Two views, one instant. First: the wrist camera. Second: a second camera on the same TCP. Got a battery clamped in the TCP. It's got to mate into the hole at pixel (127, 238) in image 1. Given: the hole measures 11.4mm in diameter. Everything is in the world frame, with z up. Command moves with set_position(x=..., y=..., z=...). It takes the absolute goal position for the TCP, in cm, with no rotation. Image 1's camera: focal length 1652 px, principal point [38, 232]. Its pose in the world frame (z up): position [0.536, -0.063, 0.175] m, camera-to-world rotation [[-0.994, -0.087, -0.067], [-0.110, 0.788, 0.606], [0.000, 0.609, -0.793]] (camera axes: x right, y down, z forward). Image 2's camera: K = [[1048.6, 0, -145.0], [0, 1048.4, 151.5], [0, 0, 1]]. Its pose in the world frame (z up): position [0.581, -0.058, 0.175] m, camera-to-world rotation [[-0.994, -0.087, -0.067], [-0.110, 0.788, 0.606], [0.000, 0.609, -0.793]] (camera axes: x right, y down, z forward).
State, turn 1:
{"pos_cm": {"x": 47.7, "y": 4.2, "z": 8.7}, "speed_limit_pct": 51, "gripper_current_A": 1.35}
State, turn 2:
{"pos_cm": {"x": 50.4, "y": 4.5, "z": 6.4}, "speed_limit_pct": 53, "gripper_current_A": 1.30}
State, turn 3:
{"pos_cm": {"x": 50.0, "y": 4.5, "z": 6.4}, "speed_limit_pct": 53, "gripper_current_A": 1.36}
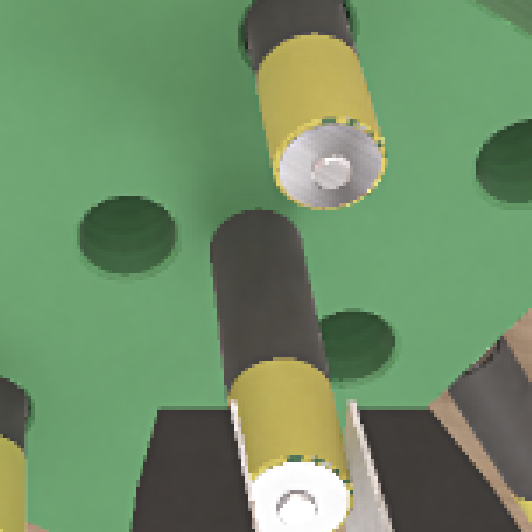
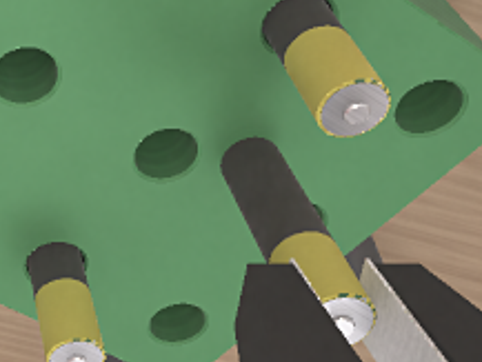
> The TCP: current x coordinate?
50.0
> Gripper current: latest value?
1.36 A
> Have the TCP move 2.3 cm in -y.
set_position(x=50.0, y=2.2, z=6.4)
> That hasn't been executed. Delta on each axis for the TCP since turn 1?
{"x": 2.3, "y": 0.3, "z": -2.3}
